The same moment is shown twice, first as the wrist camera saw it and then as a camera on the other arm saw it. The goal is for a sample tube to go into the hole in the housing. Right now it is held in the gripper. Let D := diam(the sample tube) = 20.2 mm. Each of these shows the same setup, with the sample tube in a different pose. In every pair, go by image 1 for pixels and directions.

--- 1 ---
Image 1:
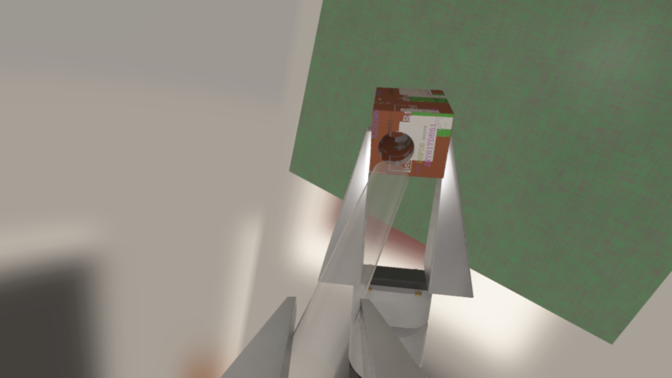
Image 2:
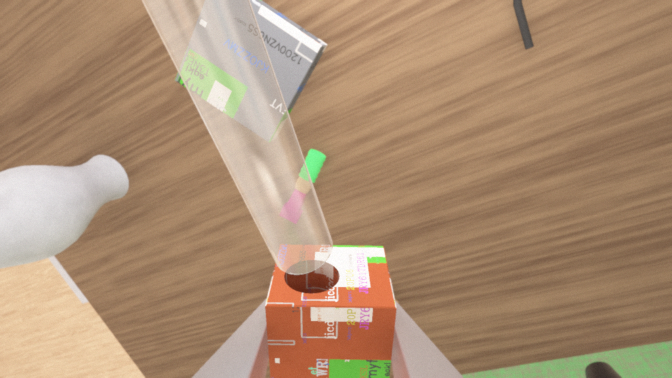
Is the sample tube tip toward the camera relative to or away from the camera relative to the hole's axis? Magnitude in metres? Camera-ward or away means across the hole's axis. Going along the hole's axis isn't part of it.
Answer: Away, 0.0088 m
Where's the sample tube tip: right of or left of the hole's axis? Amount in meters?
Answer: Left, 0.0028 m
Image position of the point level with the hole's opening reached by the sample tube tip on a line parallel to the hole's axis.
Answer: (391, 162)
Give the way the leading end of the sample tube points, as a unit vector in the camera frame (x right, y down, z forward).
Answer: [0.37, -0.65, 0.66]
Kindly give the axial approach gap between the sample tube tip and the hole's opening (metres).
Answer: 0.0164 m

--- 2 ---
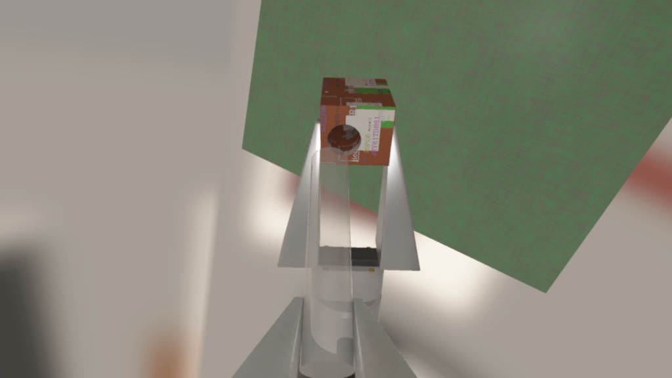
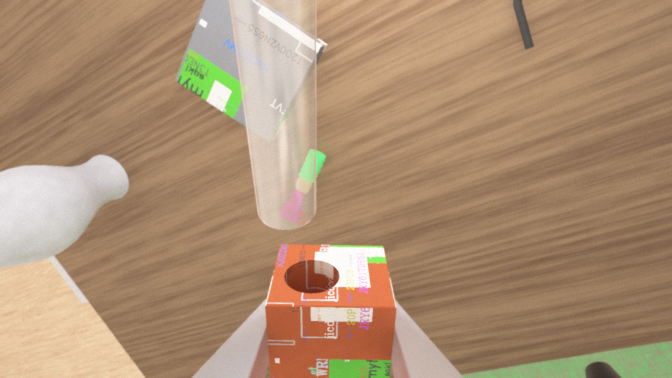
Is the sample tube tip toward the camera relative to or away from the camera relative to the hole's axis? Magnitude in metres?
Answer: Toward, 0.0005 m
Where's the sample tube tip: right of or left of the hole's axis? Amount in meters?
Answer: Left, 0.0084 m
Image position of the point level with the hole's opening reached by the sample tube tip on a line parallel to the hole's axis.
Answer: (330, 139)
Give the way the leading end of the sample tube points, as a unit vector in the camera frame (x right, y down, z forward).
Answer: [0.00, -0.75, 0.67]
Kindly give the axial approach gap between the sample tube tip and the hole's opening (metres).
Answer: 0.0271 m

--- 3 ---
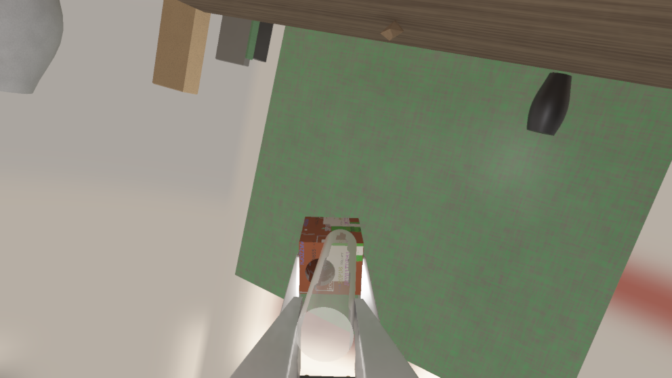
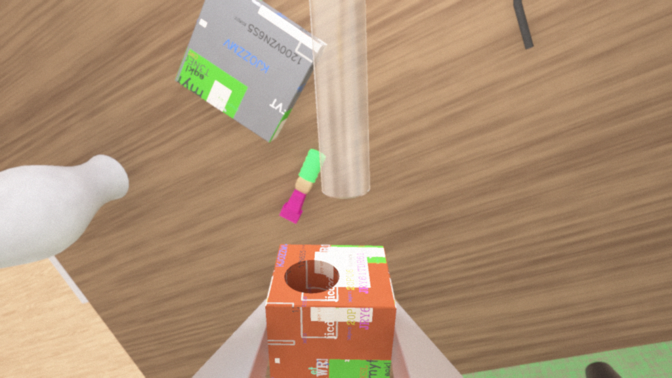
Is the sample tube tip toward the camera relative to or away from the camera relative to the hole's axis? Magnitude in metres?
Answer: Toward, 0.0293 m
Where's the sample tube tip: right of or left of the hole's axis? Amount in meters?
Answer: Right, 0.0130 m
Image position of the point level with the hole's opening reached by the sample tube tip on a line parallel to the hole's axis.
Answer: (340, 232)
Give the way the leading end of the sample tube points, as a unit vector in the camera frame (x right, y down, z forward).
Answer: [0.07, -0.15, 0.99]
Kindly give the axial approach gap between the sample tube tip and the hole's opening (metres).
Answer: 0.0218 m

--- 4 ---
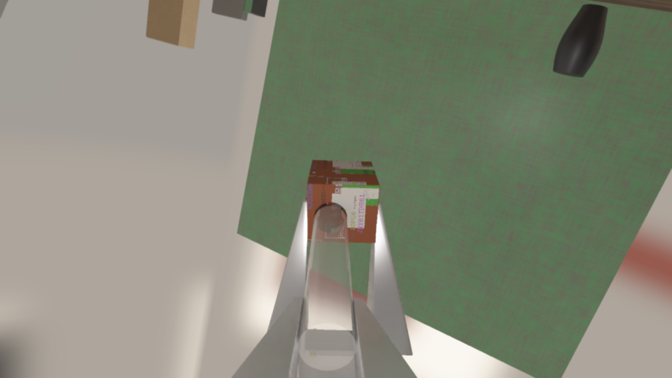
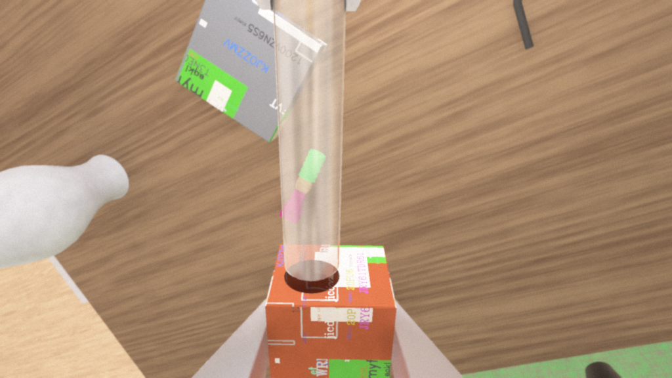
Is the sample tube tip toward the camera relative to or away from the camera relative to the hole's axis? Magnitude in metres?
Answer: 0.0000 m
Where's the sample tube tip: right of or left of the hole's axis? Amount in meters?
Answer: 0.0000 m
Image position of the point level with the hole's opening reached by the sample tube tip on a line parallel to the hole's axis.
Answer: (330, 217)
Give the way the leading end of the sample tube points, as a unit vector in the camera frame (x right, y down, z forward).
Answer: [0.01, -0.33, 0.94]
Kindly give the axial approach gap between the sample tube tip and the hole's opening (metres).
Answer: 0.0044 m
